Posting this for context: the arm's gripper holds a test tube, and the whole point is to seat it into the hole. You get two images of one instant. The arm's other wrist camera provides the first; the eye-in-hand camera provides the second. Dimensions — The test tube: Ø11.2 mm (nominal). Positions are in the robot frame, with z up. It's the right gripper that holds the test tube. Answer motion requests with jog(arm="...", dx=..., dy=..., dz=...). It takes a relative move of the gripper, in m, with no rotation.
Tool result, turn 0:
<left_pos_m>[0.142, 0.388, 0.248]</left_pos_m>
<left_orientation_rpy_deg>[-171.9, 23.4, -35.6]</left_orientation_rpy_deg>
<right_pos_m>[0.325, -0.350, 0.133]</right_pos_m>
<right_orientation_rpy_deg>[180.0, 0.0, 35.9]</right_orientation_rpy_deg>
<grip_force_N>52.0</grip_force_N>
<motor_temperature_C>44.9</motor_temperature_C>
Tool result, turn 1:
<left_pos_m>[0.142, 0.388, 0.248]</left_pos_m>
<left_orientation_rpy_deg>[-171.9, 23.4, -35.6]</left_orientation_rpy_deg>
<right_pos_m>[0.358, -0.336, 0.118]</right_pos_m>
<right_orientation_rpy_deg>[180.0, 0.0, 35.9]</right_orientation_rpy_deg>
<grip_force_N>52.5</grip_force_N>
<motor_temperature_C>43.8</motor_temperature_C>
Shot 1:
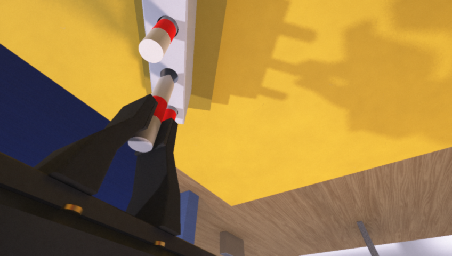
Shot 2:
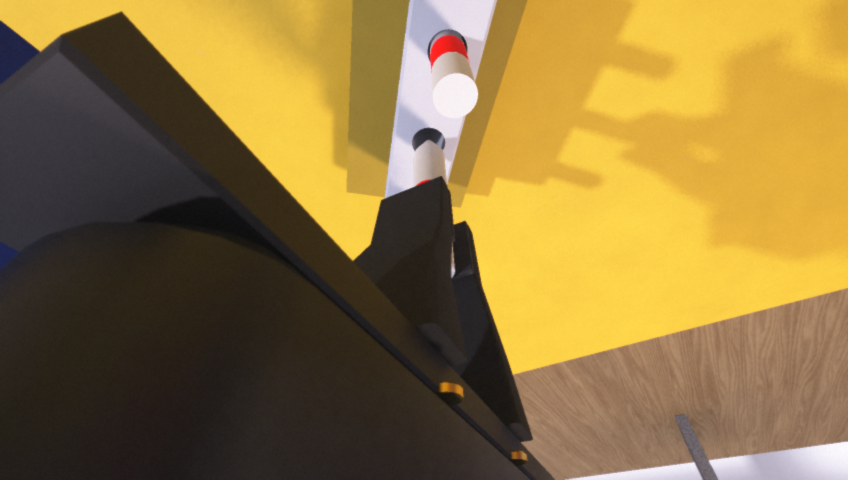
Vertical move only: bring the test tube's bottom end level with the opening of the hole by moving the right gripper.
jog(arm="right", dx=0.000, dy=0.000, dz=0.000)
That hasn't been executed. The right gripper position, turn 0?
[0.325, -0.350, 0.133]
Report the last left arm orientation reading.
[-171.9, 23.4, -35.6]
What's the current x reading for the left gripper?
0.142 m
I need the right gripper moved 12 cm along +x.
jog(arm="right", dx=0.120, dy=0.000, dz=0.000)
